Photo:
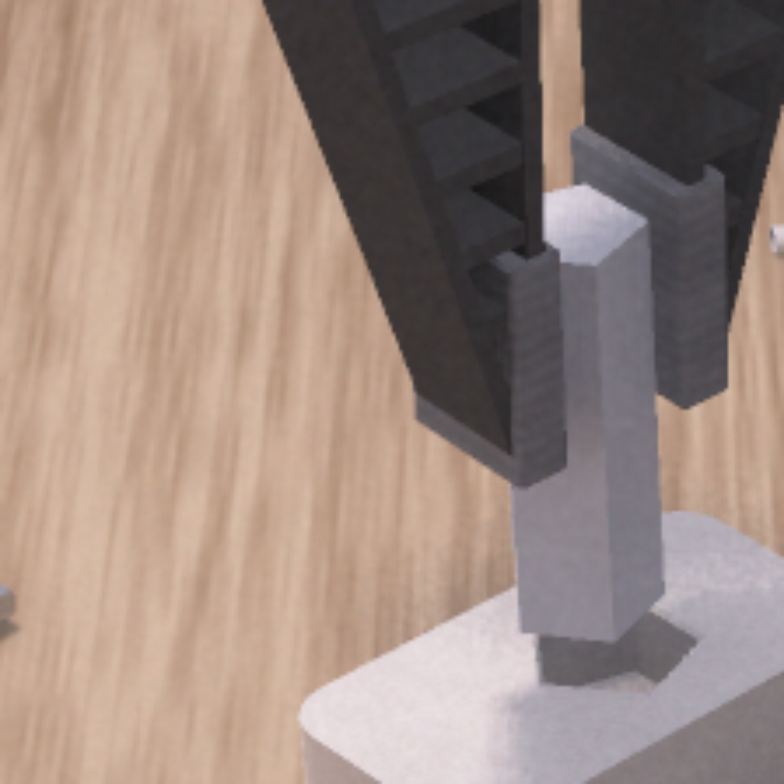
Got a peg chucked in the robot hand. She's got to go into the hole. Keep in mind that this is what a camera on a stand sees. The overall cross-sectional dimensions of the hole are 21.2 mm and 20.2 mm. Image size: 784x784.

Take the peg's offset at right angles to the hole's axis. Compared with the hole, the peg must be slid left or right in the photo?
Right
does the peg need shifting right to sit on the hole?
yes
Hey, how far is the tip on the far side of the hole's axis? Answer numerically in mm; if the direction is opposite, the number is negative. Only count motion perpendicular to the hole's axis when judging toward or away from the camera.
-2.9
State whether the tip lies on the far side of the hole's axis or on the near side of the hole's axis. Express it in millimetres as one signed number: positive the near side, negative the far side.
2.9
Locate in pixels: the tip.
[583, 600]
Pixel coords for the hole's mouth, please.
[612, 644]
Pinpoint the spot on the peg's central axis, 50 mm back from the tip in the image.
[565, 255]
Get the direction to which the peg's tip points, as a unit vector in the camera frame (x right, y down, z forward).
[0.00, 0.83, 0.55]
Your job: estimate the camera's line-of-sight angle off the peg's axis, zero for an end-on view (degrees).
55°
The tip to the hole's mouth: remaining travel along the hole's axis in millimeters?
9.0 mm
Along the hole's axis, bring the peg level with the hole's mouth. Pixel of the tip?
[586, 659]
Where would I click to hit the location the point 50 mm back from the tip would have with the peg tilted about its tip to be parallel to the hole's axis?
[565, 255]
